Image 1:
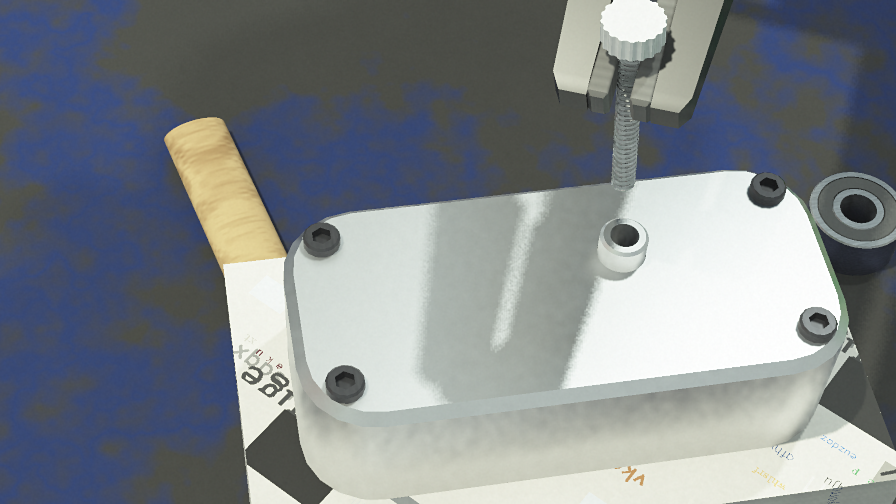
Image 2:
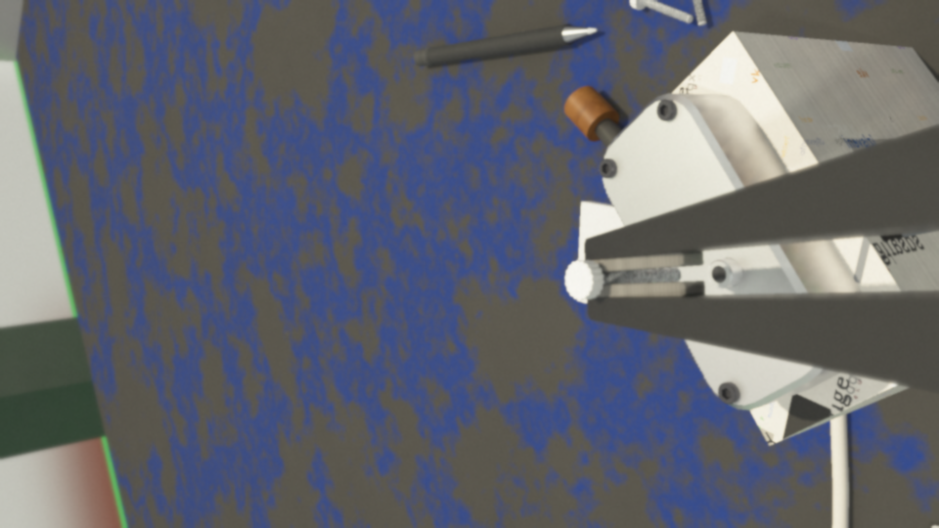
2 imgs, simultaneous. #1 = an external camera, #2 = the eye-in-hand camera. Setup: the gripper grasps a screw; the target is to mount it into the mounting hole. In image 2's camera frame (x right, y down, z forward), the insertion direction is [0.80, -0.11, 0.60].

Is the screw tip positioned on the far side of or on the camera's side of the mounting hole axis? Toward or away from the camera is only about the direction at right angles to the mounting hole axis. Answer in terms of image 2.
far side

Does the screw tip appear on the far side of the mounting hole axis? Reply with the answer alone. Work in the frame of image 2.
yes

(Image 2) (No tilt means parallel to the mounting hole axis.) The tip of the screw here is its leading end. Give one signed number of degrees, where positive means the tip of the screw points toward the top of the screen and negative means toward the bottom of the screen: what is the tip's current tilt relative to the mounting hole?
-5
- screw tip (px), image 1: [623, 183]
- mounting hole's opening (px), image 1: [624, 235]
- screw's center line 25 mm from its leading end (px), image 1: [632, 34]
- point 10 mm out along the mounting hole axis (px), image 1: [635, 185]
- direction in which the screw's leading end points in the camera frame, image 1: [0.04, 0.62, 0.79]
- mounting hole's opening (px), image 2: [718, 274]
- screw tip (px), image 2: [676, 274]
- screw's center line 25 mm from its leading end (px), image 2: [587, 279]
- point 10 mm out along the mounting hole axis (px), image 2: [688, 280]
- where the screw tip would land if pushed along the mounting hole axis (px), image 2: [712, 268]
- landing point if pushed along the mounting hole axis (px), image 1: [611, 241]
